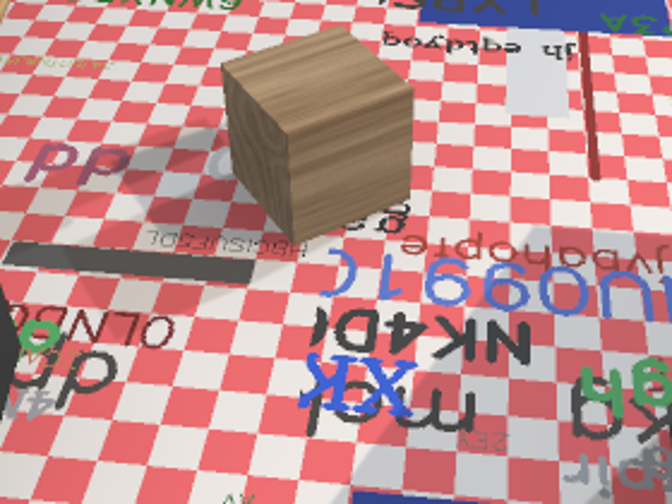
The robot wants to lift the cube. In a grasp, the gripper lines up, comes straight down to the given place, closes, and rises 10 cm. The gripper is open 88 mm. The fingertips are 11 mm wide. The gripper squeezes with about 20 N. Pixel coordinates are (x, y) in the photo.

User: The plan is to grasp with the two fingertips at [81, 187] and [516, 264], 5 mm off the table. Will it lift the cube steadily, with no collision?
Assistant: No.
